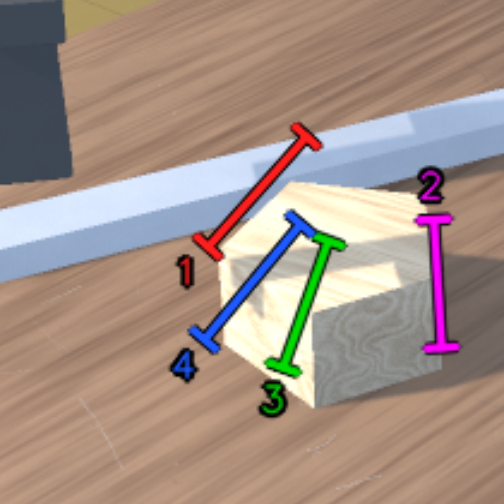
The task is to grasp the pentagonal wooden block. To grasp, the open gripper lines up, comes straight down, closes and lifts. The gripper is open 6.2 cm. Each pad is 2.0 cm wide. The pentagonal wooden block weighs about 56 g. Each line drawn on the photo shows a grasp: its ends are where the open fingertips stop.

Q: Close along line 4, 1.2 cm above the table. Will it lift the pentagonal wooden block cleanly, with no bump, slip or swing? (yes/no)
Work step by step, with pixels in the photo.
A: Open fingertips: (204, 339) and (300, 224)
Way in: clear.
The fingers overlap it by 2.2 cm from their tips.
Width at the pads: 4.5 cm
Once gripped, the pads press on it about 20° from head-on.
Weight: about 56 g
Center of mass: (338, 288), 2.5 cm horizontally from the middle of where it's gripped
The pads can hold that.
Answer: yes
